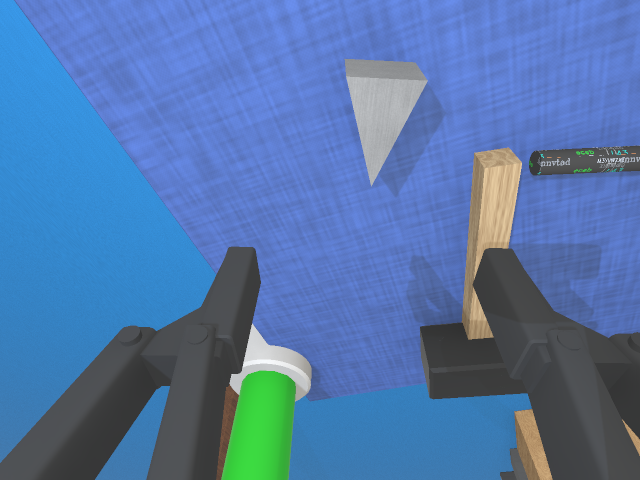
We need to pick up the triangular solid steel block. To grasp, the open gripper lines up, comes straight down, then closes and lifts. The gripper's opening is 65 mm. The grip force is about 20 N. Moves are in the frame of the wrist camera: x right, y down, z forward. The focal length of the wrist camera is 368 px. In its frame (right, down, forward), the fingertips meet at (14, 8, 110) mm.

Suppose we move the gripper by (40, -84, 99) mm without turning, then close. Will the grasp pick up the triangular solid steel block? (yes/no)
no

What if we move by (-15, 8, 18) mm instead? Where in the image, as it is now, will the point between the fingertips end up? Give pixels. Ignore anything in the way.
(316, 287)

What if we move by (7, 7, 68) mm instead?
(363, 269)

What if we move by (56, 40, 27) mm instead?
(508, 368)

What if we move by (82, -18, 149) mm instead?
(456, 225)
